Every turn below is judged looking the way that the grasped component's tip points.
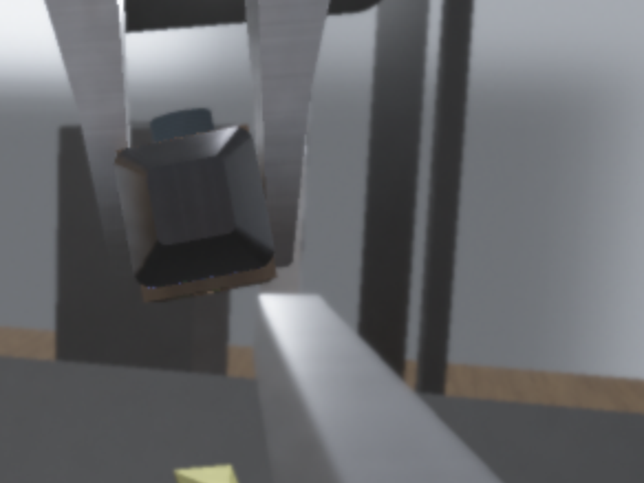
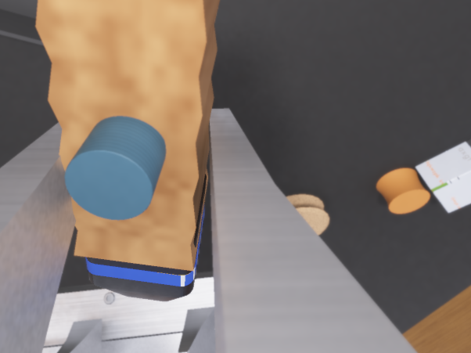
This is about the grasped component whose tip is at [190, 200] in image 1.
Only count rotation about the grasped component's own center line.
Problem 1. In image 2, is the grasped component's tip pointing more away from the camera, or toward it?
Away
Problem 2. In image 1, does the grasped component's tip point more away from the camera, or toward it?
Toward
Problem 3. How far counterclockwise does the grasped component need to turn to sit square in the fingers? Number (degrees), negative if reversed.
7
